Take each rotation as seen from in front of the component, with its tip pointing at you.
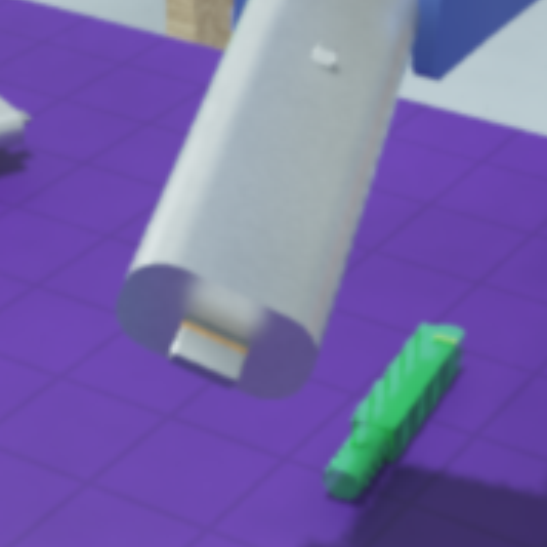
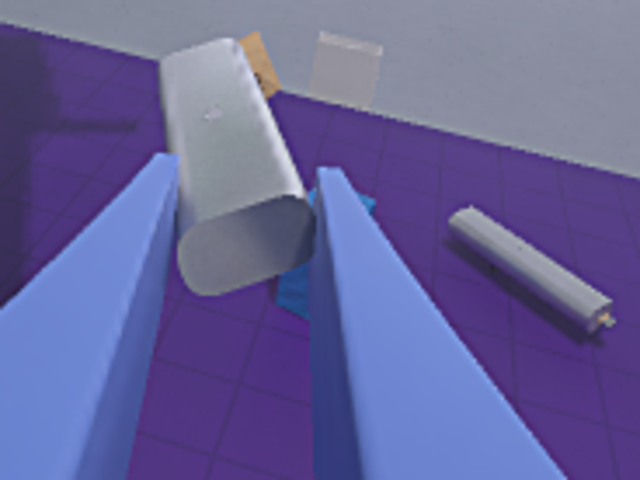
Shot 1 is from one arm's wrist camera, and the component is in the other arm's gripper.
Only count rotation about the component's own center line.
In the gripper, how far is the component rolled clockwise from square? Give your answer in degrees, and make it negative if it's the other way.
20

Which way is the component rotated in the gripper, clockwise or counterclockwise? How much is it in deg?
clockwise, 20°
